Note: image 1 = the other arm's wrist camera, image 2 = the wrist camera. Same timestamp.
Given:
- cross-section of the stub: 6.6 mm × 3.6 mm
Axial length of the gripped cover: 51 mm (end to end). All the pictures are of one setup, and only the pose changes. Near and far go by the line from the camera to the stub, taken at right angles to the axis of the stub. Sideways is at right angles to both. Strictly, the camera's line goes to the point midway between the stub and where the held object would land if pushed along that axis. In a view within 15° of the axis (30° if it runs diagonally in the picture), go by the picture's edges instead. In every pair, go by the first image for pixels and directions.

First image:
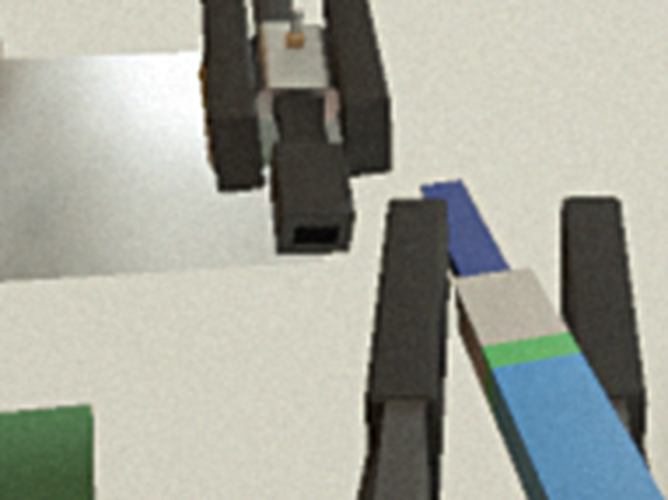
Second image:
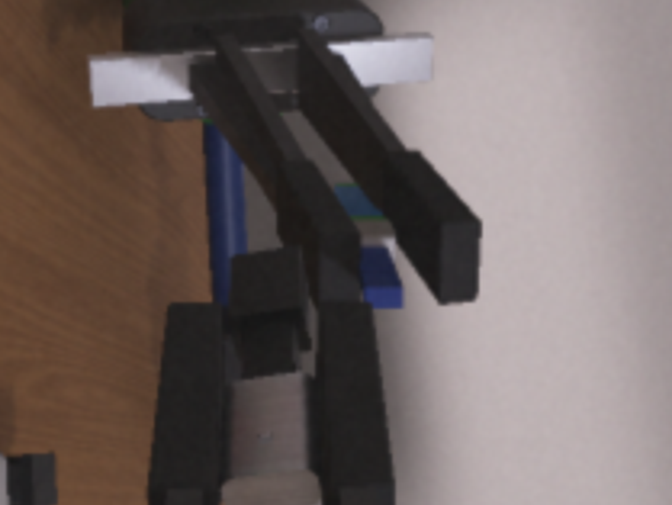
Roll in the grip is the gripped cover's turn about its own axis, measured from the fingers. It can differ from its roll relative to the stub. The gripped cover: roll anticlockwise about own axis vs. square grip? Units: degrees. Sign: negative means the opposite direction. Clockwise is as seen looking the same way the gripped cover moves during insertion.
10

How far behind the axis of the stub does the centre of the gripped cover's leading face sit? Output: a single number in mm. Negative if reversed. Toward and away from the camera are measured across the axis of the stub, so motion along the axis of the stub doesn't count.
1.2

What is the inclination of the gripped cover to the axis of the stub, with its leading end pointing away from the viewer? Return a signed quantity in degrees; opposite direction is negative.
22

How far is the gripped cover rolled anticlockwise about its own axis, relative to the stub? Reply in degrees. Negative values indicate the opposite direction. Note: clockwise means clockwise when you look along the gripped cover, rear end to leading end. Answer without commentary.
10

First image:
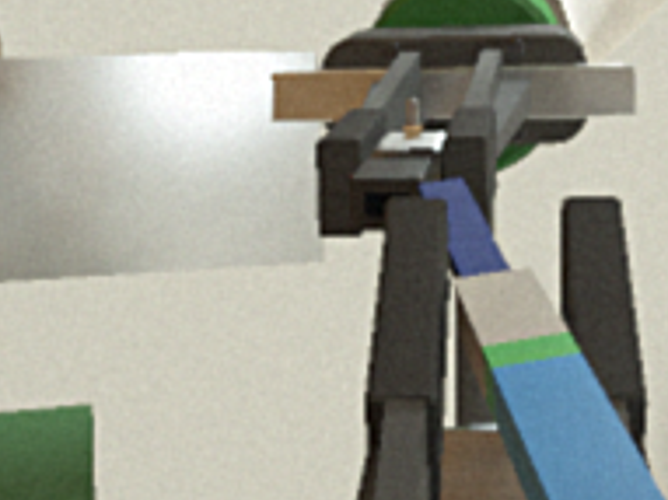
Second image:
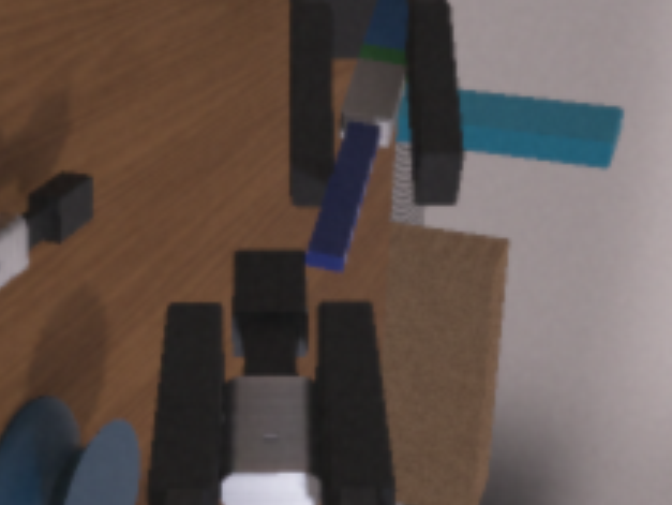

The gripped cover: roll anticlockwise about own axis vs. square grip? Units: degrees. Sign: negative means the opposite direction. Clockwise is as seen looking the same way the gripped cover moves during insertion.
0

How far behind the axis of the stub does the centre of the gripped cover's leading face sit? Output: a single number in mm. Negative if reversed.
2.0

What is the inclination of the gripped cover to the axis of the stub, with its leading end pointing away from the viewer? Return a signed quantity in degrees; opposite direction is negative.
-14

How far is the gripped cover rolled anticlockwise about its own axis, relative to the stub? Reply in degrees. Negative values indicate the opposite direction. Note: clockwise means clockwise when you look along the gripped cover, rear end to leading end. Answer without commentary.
3

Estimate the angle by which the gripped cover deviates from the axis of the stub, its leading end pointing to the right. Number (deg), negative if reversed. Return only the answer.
-10

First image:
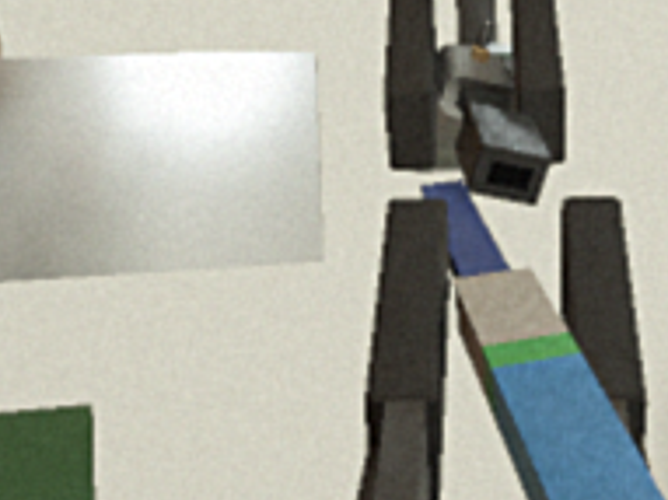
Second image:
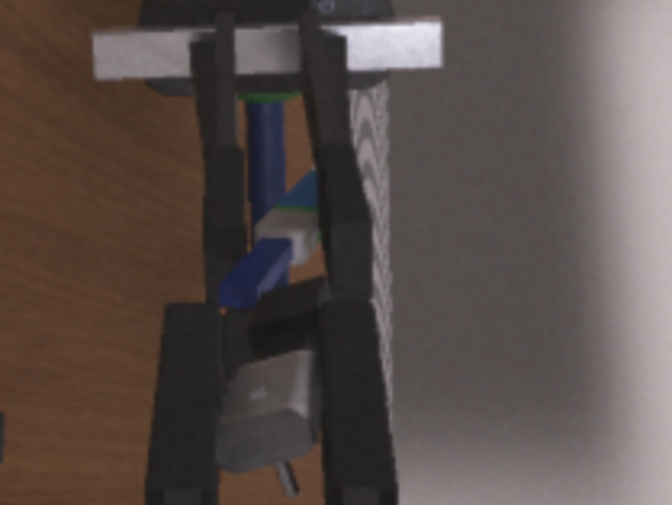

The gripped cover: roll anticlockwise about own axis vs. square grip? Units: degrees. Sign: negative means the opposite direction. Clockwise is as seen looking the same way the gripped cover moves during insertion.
18

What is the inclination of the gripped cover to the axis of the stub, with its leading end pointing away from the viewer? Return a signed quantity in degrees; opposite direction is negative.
2

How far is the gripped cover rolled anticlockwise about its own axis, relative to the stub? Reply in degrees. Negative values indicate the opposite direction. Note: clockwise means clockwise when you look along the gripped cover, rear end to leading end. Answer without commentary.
20

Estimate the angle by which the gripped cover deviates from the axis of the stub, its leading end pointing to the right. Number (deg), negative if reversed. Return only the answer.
-5

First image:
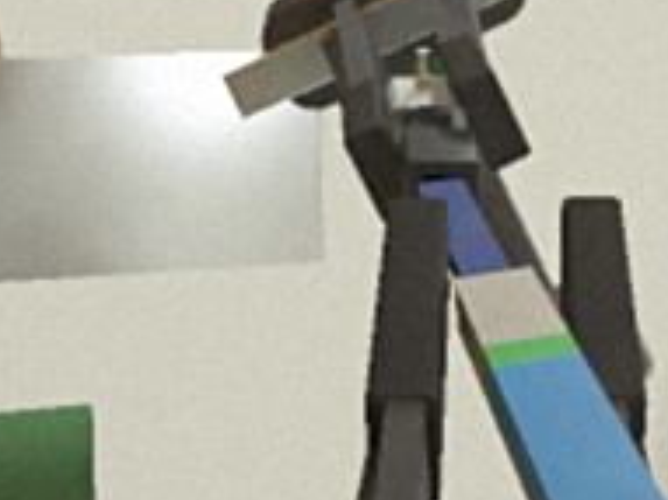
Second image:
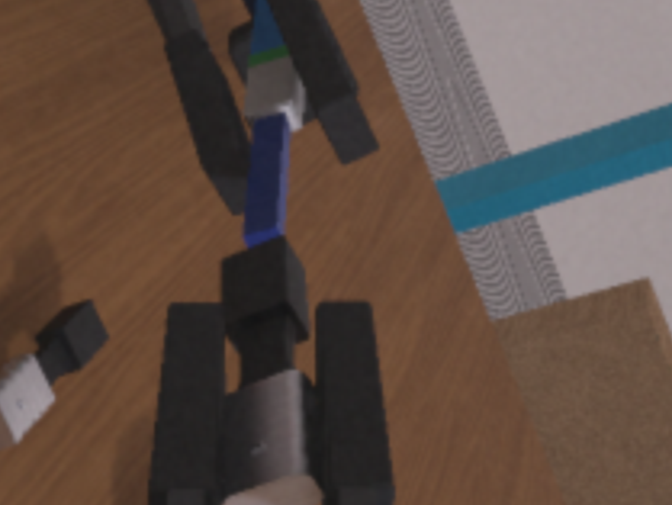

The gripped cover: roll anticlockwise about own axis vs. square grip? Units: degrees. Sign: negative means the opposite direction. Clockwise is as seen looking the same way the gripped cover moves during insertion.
26

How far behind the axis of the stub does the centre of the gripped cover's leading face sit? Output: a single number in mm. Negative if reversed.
4.5

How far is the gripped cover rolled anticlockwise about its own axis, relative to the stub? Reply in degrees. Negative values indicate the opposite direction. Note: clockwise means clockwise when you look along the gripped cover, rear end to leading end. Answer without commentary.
5

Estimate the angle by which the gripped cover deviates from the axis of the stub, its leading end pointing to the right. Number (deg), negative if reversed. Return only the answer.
-4

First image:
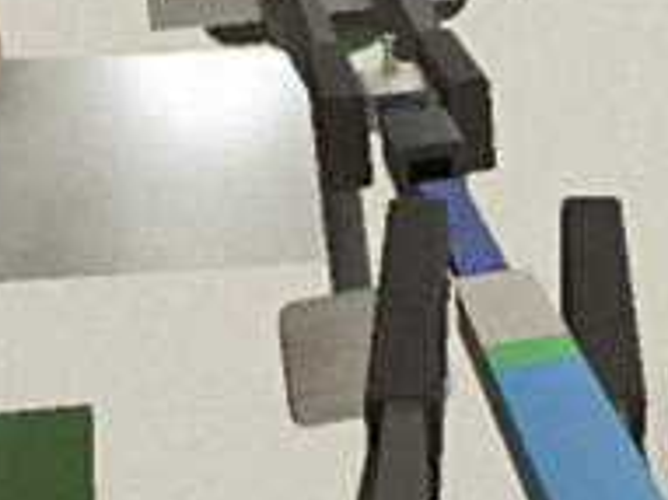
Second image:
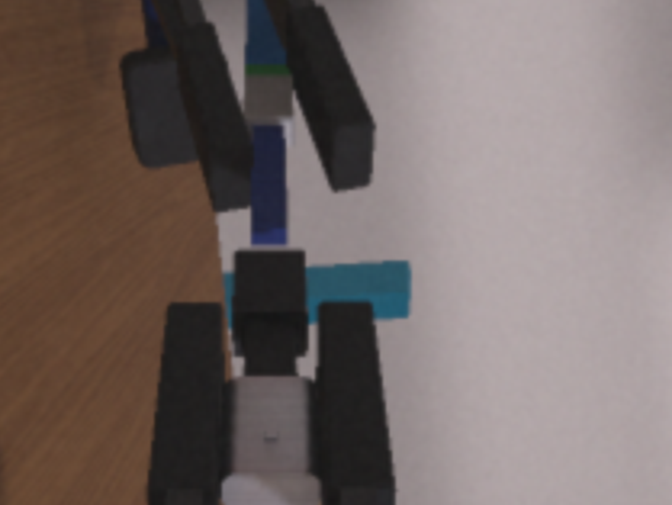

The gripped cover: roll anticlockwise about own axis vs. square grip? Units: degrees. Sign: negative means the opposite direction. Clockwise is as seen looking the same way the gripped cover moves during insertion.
0

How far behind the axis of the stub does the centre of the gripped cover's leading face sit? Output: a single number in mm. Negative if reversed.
0.0

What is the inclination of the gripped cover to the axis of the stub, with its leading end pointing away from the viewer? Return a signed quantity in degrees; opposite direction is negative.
0

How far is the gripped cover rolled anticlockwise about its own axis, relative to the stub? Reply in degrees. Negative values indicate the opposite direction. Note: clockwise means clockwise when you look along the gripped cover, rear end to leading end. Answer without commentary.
0

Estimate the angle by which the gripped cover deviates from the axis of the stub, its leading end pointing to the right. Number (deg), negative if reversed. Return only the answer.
0
